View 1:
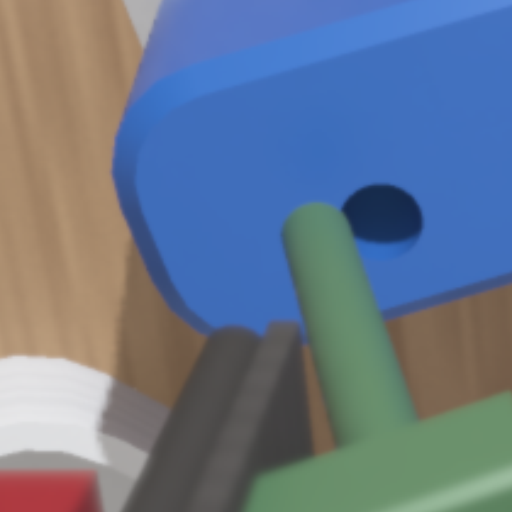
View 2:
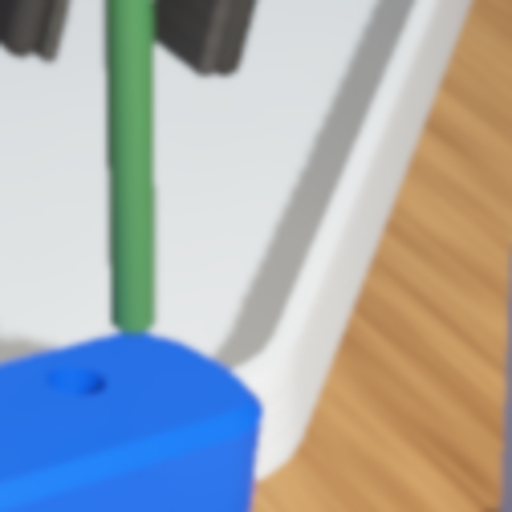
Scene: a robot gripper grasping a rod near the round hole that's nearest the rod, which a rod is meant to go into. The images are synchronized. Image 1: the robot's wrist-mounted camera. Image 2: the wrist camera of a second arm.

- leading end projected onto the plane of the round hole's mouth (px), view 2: [126, 387]
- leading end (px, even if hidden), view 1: [314, 230]
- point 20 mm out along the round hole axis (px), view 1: [388, 356]
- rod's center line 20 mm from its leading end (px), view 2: [130, 133]
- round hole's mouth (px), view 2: [76, 381]
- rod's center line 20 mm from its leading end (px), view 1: [357, 369]
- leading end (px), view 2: [133, 327]
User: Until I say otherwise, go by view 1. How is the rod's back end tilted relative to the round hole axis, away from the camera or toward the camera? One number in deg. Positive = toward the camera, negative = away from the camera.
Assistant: 0.9
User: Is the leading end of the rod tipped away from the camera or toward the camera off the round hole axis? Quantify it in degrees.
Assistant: 0.9° away
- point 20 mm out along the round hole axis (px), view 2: [95, 187]
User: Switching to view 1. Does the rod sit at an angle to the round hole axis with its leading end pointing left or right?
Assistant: left
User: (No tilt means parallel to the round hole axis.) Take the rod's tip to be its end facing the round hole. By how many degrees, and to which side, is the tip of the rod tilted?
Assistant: 7.3° to the left
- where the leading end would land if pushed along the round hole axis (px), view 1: [315, 193]
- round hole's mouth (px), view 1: [381, 222]
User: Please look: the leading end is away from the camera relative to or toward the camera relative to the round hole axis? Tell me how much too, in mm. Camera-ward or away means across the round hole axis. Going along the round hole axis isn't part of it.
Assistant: 2.1 mm toward
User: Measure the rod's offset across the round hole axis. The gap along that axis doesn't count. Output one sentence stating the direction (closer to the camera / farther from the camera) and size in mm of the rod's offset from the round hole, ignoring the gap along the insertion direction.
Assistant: The rod is 2.1 mm closer to the camera.
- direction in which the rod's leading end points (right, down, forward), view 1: [-0.29, -0.42, 0.86]
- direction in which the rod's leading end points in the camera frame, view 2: [0.01, 0.87, 0.49]
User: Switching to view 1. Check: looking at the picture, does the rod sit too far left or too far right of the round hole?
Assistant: Too far left
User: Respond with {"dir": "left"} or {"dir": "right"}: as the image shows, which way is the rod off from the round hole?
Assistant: {"dir": "left"}
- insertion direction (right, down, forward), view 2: [-0.10, 0.90, 0.43]
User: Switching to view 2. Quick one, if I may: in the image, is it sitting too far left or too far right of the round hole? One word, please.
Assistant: right
